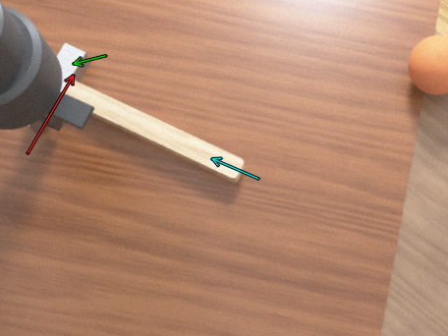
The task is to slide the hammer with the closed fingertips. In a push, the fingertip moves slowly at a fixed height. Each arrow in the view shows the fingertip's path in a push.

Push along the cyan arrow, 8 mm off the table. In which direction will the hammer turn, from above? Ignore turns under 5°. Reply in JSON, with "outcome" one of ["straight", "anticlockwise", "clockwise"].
{"outcome": "straight"}
